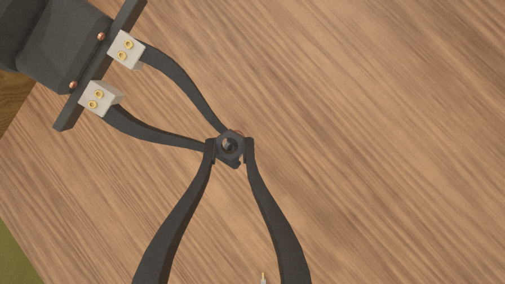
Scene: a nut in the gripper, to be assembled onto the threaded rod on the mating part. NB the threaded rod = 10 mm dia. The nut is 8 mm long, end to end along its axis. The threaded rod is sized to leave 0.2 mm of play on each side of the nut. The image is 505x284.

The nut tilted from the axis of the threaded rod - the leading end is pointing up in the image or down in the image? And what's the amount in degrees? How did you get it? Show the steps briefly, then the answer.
Leading end at (230, 143)
10 mm back along its center line: (229, 146)
If it were straight, that would be at (229, 146)
The difference has a component of 0.0 px down in the image
At about 1.64 px/mm, that's 0.0 / 1.64 = 0.0 mm
Its tail end leans asin(0.0 / 10) = 0° that way
Answer: 0°
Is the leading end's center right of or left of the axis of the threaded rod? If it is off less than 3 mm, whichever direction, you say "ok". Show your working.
Leading end at (230, 143), threaded rod at (231, 158)
Gap along the axis ≈ 2.3 mm
Pushed straight on, it lands at (230, 142)
Its miss has a component of 0.6 px left
Scale that way ≈ 1.55 px/mm
Offset = 0.6 / 1.55 = 0.4 mm
Answer: ok
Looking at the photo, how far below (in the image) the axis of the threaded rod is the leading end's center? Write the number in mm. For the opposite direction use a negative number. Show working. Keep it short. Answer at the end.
Leading end at (230, 143), threaded rod at (231, 158)
Gap along the axis ≈ 2.3 mm
Pushed straight on, it lands at (230, 142)
Its miss has a component of 16.1 px up in the image
Scale that way ≈ 1.51 px/mm
Offset = 16.1 / 1.51 = 10.7 mm
Answer: -10.7
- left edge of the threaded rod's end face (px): (224, 158)
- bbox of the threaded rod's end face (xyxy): [224, 151, 238, 165]
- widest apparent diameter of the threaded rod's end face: 15 px
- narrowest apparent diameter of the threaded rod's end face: 14 px
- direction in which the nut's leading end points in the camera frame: [-0.03, -0.20, 0.98]
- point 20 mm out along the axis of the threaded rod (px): (229, 167)
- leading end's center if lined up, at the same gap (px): (231, 159)
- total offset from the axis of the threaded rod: 10.7 mm
